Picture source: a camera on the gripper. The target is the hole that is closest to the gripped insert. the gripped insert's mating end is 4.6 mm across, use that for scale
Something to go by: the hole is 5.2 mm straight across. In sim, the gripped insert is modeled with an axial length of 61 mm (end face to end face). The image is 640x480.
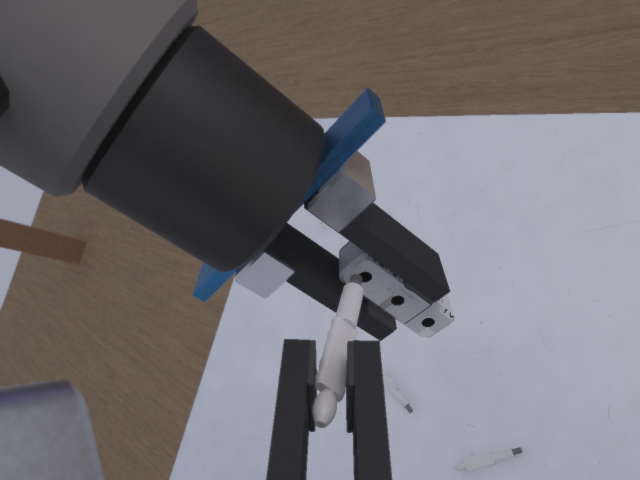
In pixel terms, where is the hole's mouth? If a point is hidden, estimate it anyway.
(365, 277)

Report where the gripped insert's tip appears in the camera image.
(356, 278)

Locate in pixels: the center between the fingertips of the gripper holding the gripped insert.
(331, 365)

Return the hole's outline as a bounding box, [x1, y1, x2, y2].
[358, 271, 372, 282]

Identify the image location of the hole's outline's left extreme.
(358, 277)

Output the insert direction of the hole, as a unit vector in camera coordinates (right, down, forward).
[0.03, -0.58, 0.81]

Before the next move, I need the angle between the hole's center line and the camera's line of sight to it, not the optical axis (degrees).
40 deg

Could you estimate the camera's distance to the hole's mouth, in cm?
17.7 cm

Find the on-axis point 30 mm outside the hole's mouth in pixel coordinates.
(369, 337)

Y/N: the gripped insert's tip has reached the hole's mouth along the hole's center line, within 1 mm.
yes

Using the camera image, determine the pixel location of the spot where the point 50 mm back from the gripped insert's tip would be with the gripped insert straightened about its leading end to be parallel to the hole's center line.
(362, 392)

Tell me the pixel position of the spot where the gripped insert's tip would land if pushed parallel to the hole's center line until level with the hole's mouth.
(356, 277)

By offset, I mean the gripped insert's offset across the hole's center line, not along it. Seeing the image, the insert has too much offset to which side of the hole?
The left

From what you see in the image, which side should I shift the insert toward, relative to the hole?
The right

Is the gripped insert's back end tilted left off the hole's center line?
yes

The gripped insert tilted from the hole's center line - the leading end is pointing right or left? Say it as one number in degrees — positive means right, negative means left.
11
